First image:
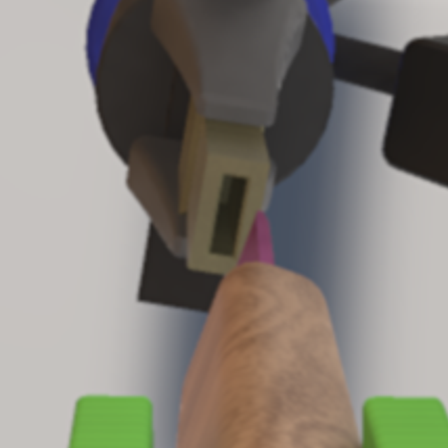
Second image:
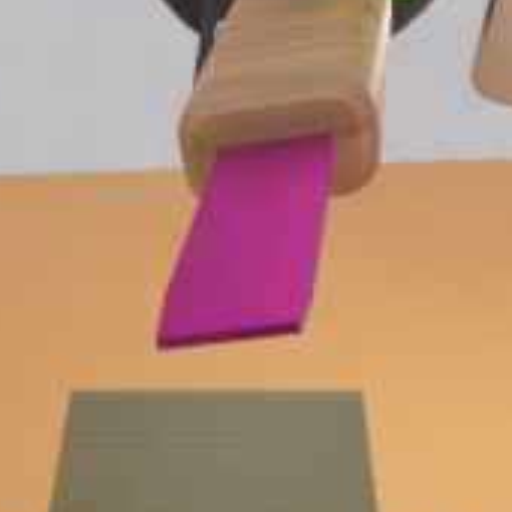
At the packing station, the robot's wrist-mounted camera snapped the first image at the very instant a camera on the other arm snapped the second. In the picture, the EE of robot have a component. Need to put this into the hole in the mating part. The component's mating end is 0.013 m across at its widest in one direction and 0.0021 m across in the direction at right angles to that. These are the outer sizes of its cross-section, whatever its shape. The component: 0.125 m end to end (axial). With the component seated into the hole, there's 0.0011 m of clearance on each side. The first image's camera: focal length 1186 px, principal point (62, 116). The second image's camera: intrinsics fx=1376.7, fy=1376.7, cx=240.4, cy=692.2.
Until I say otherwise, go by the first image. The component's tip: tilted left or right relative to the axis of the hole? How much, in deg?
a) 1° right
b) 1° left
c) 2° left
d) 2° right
d
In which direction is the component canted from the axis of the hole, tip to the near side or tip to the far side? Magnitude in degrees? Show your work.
Tip at (247, 244)
50 mm back along its center line: (253, 346)
If it were straight, that would be at (269, 388)
The difference has a component of 42.0 px to the near side
At about 7.21 px/mm, that's 42.0 / 7.21 = 5.8 mm
Its back end leans asin(5.8 / 50) = 7° that way, so its tip points to the far side
Final answer: far side, 7°
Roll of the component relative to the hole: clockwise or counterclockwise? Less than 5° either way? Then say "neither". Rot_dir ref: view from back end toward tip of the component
clockwise
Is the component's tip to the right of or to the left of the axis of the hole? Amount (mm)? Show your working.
Tip at (247, 244), hole at (228, 217)
Gap along the axis ≈ 13.9 mm
Pushed straight in, it lands at (243, 215)
Its miss has a component of 15.2 px right
Scale that way ≈ 5.66 px/mm
Offset = 15.2 / 5.66 = 2.7 mm
Final answer: right, 2.7 mm
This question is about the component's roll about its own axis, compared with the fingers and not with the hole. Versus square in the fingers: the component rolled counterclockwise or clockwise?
clockwise
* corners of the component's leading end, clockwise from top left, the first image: (257, 209), (263, 211), (238, 278), (232, 276)
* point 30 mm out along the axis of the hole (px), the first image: (236, 284)
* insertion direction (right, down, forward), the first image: [0.10, -0.26, 0.96]
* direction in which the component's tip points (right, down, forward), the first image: [0.14, -0.15, 0.98]
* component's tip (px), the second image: (227, 336)
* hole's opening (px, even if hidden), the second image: (217, 452)
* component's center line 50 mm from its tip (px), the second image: (277, 149)
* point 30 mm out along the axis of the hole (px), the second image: (221, 279)
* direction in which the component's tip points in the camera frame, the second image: [-0.10, 0.62, -0.78]
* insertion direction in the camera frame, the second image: [0.00, 0.67, -0.74]
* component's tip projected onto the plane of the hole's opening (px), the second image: (226, 423)
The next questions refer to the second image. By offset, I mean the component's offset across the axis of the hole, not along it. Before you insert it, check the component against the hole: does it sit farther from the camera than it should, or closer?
Closer
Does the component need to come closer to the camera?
No.
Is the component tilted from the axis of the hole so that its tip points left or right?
left
